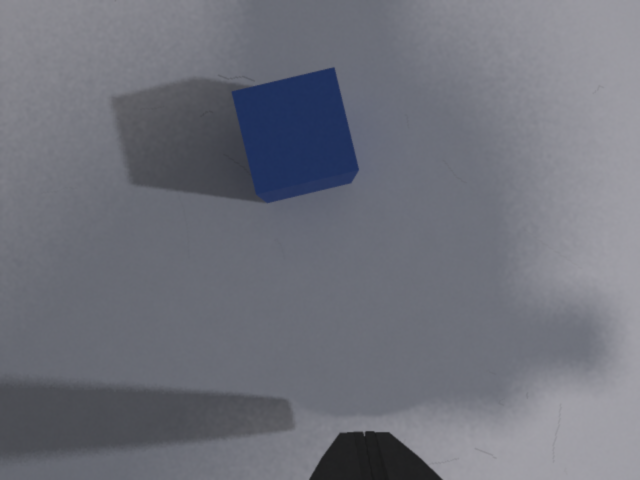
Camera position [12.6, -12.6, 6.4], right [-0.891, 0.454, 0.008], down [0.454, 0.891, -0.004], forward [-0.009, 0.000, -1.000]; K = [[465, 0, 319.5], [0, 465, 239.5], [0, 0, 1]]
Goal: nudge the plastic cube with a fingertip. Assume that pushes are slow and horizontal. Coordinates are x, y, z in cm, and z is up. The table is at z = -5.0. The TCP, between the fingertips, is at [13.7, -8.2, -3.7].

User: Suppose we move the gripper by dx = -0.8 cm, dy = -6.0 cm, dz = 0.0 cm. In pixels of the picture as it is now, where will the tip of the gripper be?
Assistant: [271, 178]

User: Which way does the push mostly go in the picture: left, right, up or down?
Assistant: up

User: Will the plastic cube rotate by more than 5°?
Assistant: Yes.
